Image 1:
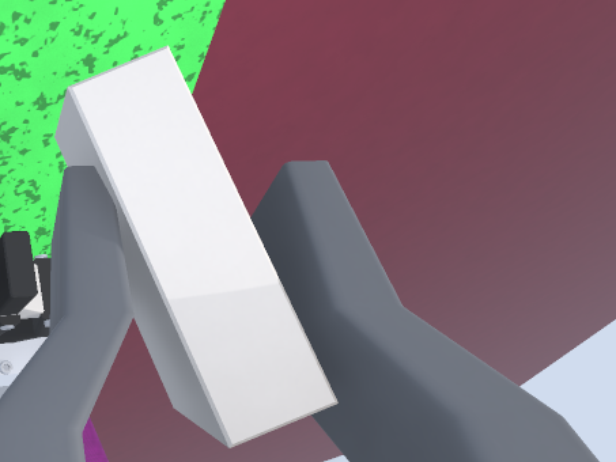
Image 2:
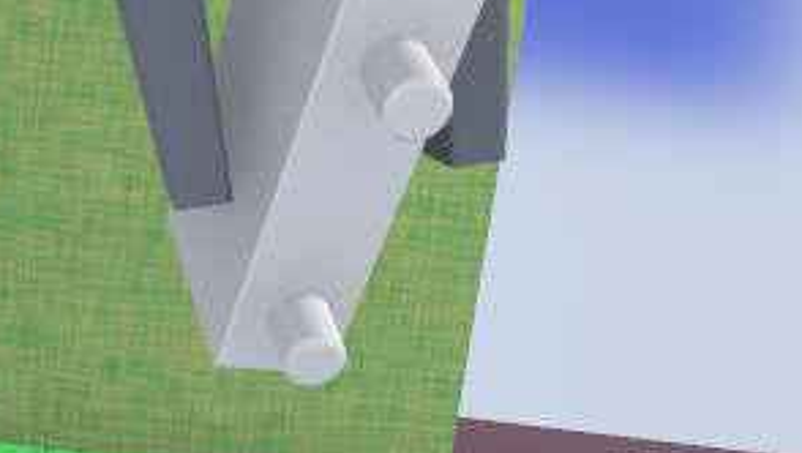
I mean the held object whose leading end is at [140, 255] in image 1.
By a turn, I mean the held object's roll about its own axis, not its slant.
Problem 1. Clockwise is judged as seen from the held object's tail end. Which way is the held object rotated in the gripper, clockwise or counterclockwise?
counterclockwise
